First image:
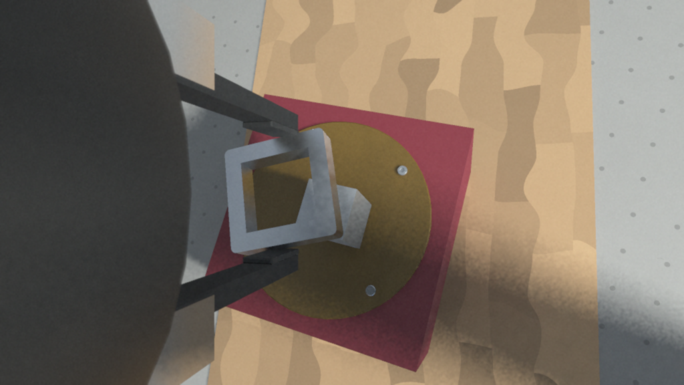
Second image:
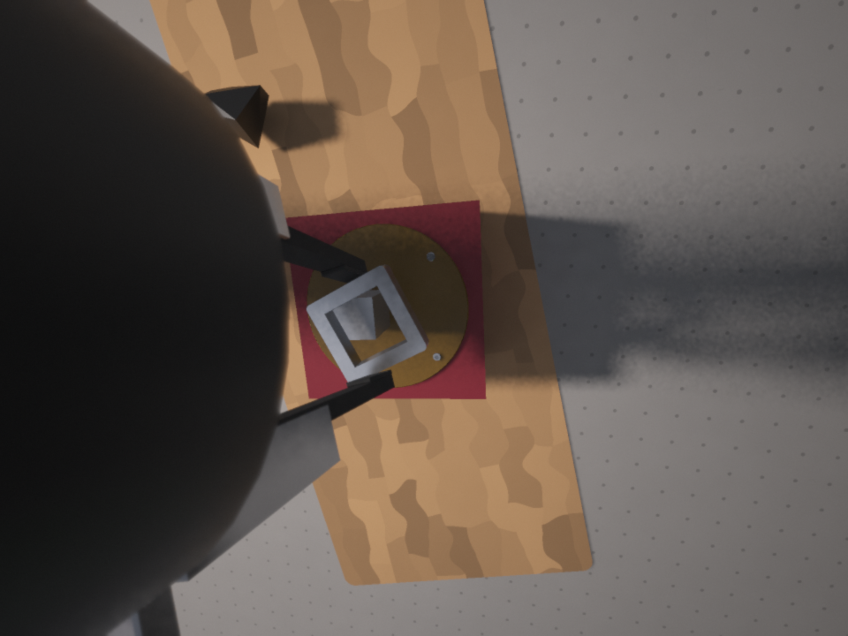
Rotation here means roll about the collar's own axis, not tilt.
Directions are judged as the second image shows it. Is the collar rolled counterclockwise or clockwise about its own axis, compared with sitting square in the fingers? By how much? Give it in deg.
counterclockwise, 11.8°

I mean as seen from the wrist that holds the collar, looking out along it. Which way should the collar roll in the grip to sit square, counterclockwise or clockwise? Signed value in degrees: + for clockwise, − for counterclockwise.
11.8

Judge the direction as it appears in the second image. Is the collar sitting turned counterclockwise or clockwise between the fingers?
counterclockwise

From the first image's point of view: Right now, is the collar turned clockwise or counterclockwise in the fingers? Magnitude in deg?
counterclockwise, 11.8°
